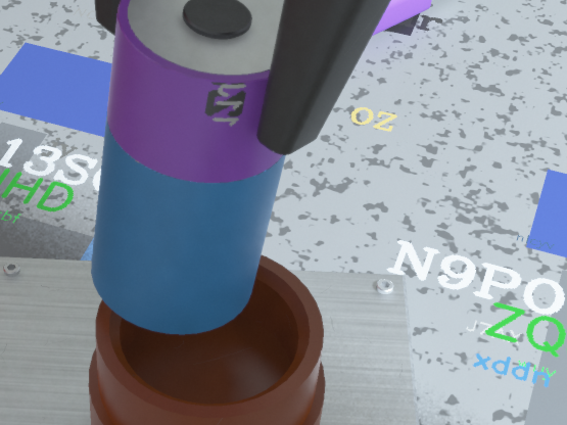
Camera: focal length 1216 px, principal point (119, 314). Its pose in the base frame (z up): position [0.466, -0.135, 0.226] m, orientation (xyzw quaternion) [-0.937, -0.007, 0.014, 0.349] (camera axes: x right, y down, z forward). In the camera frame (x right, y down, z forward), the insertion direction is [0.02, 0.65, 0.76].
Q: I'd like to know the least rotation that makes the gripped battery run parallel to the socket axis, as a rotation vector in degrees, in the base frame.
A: [1, -6, 0]
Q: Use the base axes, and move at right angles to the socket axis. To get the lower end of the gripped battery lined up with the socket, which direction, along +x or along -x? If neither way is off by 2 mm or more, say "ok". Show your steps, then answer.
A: Move right ≈ 7.8 mm, along [1.00, -0.04, 0.00]
Move to the far side ≈ -10.7 mm, along [0.04, 1.00, 0.00]
x: 7.8 × 1.0 + -10.7 × 0.04 = 7.4 mm
=> +x
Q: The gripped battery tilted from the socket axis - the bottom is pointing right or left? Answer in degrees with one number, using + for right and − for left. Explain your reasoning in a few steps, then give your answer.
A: Bottom at (171, 274)
50 mm back along its center line: (207, 73)
If it were straight, that would be at (175, 76)
The difference has a component of 31.7 px right
At about 5.82 px/mm, that's 31.7 / 5.82 = 5.4 mm
Its rear end leans asin(5.4 / 50) = 6° that way, so its bottom points left
=> -6
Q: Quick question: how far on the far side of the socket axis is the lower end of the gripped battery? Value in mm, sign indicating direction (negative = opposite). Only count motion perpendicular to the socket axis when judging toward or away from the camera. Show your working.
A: Bottom at (171, 274), socket at (209, 325)
Gap along the axis ≈ 3.0 mm
Pushed straight in, it lands at (171, 284)
Its miss has a component of 39.9 px to the far side
Scale that way ≈ 3.72 px/mm
Offset = 39.9 / 3.72 = 10.7 mm
=> +10.7
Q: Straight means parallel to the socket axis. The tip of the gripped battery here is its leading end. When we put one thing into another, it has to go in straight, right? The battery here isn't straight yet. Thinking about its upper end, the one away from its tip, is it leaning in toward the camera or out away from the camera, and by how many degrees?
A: Out away from the camera, 2 degrees.
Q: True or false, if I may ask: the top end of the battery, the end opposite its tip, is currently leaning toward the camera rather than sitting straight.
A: False
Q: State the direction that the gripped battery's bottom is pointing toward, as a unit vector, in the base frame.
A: [-0.11, -0.02, -0.99]
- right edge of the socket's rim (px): (299, 328)
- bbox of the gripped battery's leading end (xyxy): [91, 218, 251, 335]
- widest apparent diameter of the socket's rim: 180 px
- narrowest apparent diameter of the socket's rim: 136 px
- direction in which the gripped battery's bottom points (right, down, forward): [-0.09, 0.67, 0.74]
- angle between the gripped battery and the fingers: 0 deg
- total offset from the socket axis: 13.3 mm
